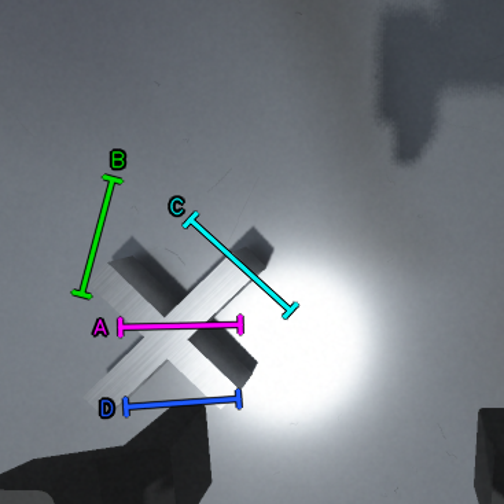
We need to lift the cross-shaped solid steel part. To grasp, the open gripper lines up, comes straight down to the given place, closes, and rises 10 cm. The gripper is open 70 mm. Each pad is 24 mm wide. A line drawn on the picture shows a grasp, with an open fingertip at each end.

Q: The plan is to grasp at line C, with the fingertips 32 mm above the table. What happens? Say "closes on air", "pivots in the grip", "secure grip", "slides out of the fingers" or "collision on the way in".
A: closes on air
